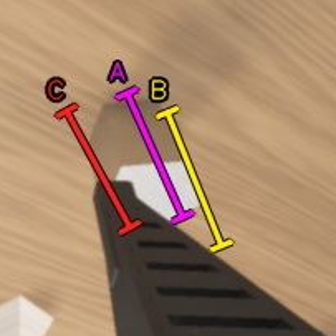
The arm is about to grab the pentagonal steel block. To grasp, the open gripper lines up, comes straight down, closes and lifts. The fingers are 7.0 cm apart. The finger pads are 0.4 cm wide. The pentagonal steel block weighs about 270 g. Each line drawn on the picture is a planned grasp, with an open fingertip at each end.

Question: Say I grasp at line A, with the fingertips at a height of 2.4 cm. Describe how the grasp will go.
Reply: It's held firmly, and lifts cleanly.
